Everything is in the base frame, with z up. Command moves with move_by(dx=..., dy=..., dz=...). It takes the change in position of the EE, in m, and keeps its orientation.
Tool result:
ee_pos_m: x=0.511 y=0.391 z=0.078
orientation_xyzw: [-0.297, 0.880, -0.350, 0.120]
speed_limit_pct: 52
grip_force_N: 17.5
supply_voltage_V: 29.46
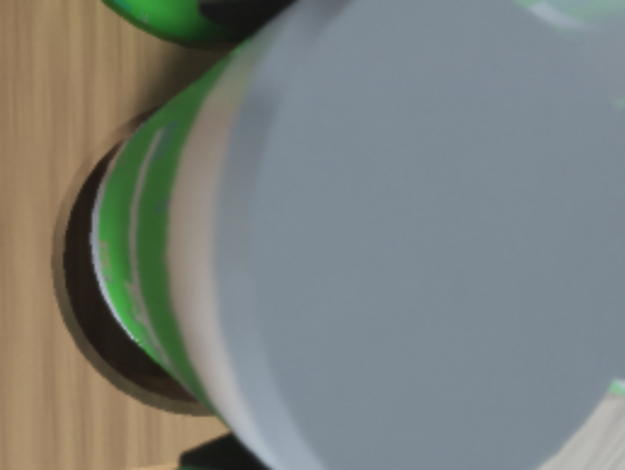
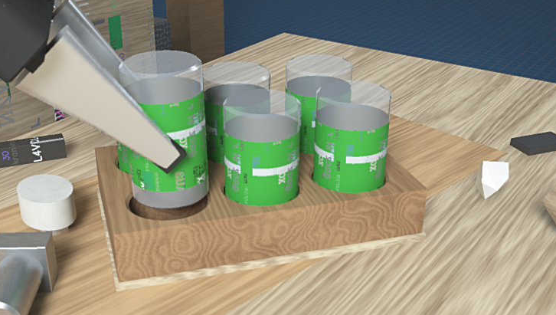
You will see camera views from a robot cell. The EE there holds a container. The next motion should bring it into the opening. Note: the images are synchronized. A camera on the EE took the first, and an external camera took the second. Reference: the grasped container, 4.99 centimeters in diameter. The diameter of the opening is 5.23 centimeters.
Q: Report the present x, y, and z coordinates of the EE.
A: x=0.511 y=0.391 z=0.078

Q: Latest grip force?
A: 17.5 N

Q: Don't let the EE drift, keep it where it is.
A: move_by(dx=0.000, dy=0.000, dz=0.000)
